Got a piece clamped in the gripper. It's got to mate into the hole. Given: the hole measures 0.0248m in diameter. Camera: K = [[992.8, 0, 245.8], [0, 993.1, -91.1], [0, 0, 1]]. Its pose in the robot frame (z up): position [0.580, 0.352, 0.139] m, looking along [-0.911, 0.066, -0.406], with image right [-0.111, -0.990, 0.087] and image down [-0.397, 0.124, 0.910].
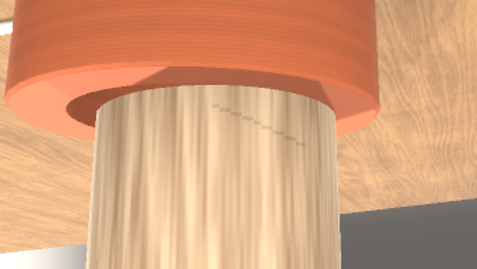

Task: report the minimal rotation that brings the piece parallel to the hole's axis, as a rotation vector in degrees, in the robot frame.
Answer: [-1, -2, 0]
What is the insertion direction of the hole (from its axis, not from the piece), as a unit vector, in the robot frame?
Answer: [-0.02, -0.10, -1.00]
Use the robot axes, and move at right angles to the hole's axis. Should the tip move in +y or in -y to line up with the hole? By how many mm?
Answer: +y, 2.4 mm
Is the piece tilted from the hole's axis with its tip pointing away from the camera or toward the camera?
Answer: away
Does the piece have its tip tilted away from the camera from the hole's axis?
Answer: yes
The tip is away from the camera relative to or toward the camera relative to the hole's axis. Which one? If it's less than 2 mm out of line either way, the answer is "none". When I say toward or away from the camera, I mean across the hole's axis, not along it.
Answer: none
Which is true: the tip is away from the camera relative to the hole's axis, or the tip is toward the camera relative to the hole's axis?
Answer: toward
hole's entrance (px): x=193, y=115
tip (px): x=216, y=119
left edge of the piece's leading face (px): x=96, y=117
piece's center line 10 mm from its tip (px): x=214, y=226
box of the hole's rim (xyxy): [66, 83, 318, 140]
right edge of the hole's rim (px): x=318, y=117
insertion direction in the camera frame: [0.01, -0.91, 0.41]
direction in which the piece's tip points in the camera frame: [0.00, -0.89, 0.45]
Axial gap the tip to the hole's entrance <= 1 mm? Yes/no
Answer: yes
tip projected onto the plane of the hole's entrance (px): x=216, y=113
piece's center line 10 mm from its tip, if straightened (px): x=213, y=226
